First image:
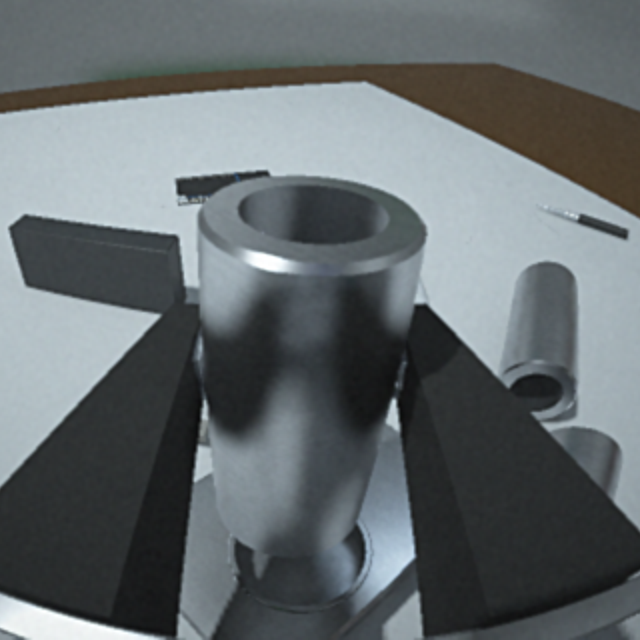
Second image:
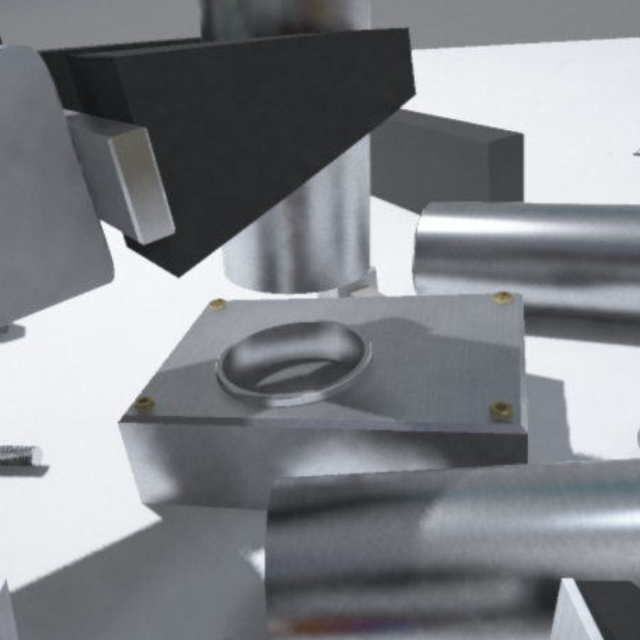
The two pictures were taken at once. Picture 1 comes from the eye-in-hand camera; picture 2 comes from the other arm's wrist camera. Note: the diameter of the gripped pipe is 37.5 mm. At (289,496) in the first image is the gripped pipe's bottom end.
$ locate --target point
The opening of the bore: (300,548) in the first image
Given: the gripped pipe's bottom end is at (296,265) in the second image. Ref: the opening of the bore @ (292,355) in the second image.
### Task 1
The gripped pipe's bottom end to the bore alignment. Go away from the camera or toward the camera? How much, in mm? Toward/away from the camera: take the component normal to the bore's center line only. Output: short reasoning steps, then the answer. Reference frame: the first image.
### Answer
The first image: lower end at (289,496), bore at (300,548)
The second image: lower end at (296,265), bore at (292,355)
Let g be the gap along the axis, d the offset away from the first image's camera, and s the offset to the right in the first image
s ≈ -3.6 mm
In the first image it looks 14.3 mm out along the axis: 0.36 g + 0.93 d + 0.03 s = 14.3
In the second image it looks 22.5 mm out along the axis: 0.88 g + 0.21 d - 0.43 s = 22.5
Solving: g = 22.2 mm, d = 6.9 mm
=> toward, 6.9 mm

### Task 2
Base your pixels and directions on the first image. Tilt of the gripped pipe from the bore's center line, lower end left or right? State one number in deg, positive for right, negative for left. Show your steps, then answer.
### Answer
Lower end at (289,496)
50 mm back along its center line: (301,361)
If it were straight, that would be at (290,376)
The difference has a component of 9.6 px right
At about 5.29 px/mm, that's 9.6 / 5.29 = 1.8 mm
Its back end leans asin(1.8 / 50) = 2° that way, so its lower end points left
=> -2

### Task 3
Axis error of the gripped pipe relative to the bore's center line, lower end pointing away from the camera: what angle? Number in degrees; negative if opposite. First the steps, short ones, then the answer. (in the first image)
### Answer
Lower end at (289,496)
50 mm back along its center line: (301,361)
If it were straight, that would be at (290,376)
The difference has a component of 16.4 px away from the camera
At about 3.76 px/mm, that's 16.4 / 3.76 = 4.4 mm
Its back end leans asin(4.4 / 50) = 5° that way, so its lower end points toward the camera
=> -5
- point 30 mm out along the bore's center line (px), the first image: (303,507)
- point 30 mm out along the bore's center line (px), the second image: (275,248)
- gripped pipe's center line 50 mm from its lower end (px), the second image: (286,57)
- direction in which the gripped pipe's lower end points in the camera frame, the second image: [0.05, 0.89, 0.45]
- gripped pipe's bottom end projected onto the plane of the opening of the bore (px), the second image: (308,341)
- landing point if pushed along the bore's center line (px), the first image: (288,528)

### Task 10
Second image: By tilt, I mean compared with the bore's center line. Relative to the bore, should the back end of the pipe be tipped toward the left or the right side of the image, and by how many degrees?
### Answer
Toward the left side, 5 degrees
